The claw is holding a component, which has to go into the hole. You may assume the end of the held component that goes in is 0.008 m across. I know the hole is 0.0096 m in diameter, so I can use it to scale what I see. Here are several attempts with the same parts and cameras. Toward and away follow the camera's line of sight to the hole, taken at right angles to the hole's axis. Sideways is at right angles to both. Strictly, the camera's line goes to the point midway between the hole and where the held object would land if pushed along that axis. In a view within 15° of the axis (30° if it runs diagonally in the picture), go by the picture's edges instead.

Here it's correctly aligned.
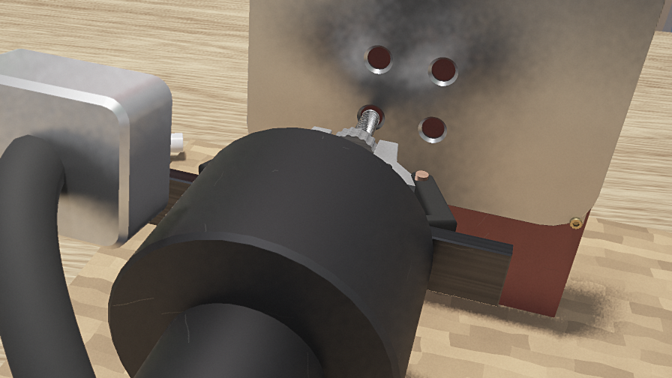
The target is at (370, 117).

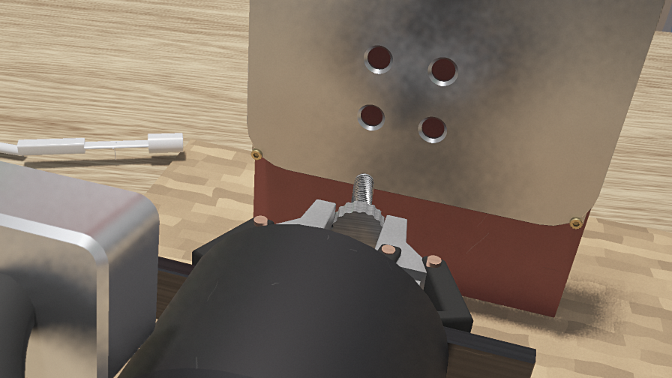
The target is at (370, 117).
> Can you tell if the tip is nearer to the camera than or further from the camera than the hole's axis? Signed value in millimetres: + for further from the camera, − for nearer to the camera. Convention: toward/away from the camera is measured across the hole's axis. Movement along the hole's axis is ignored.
11

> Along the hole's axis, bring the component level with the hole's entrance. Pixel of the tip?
(380, 145)

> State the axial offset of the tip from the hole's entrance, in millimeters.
31

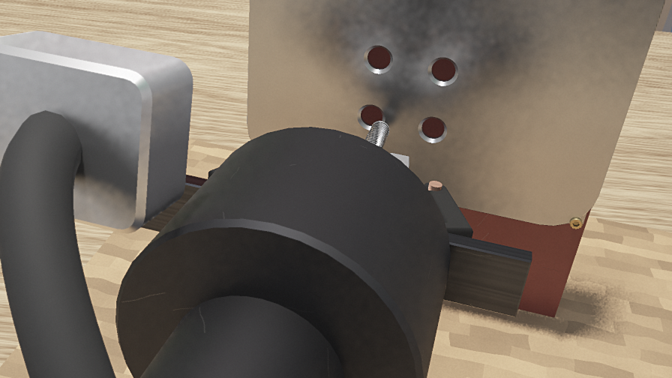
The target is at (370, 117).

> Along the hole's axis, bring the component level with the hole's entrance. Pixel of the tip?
(383, 123)

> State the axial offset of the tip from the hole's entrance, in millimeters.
5

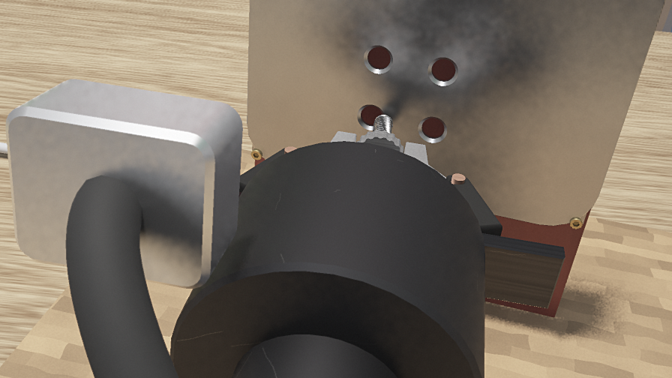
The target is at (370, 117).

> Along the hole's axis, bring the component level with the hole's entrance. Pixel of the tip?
(385, 119)

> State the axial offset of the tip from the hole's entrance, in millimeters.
3

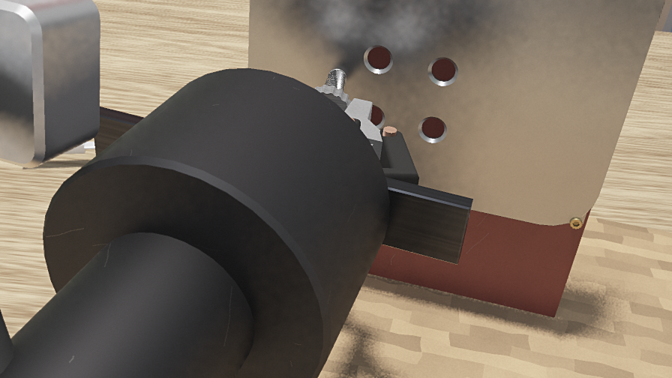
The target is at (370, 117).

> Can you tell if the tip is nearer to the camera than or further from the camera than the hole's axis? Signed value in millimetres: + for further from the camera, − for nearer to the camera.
-9

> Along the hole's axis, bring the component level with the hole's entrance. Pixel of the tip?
(337, 76)

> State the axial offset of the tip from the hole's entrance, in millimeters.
1

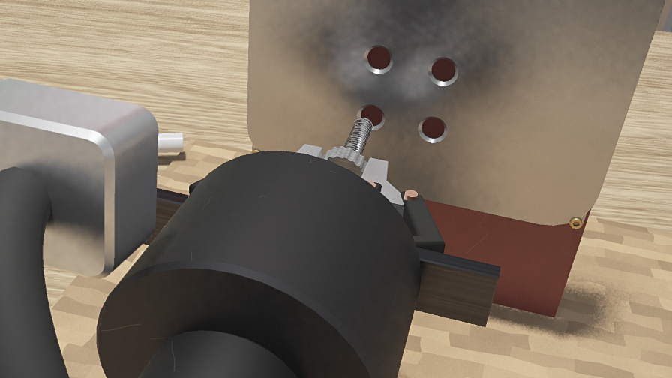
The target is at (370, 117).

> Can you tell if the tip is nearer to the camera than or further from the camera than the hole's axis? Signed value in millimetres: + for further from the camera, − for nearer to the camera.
3

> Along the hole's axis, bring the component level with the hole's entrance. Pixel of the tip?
(366, 121)

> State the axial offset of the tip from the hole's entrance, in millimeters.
4

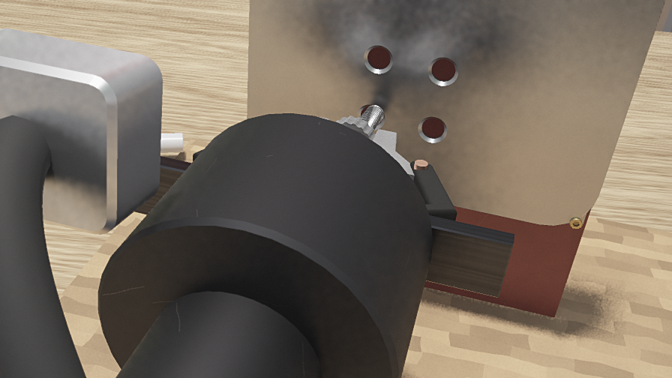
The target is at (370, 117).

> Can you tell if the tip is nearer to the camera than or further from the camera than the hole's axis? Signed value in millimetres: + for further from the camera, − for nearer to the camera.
-4

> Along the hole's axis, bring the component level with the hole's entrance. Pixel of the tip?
(376, 110)

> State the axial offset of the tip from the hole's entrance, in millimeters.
3

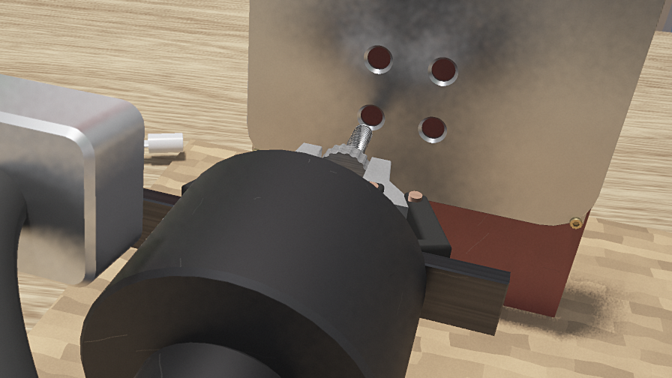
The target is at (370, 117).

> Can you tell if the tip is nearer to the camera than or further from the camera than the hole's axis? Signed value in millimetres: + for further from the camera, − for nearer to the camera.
0

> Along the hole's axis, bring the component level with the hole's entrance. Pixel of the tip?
(370, 117)

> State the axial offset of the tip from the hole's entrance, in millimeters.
14
